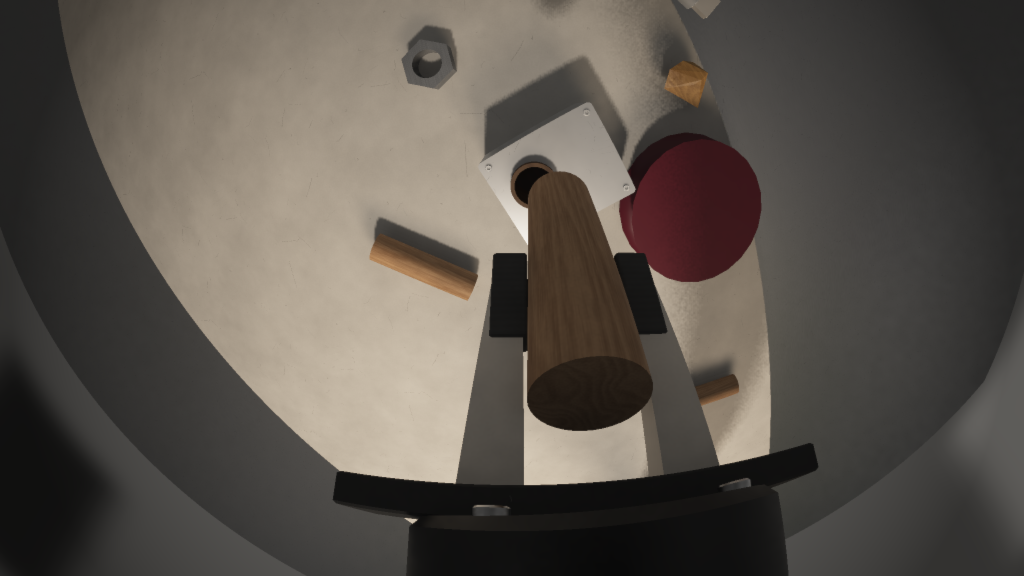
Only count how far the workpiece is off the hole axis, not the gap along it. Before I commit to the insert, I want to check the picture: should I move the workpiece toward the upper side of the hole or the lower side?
Move it toward the lower side in the picture.
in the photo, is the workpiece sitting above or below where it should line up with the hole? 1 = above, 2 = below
1
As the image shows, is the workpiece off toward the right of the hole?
Yes
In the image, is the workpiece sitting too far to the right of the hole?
Yes
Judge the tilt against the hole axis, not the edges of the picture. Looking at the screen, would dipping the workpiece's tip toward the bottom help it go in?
Yes
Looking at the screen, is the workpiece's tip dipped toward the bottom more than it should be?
No
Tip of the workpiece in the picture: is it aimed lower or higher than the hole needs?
higher
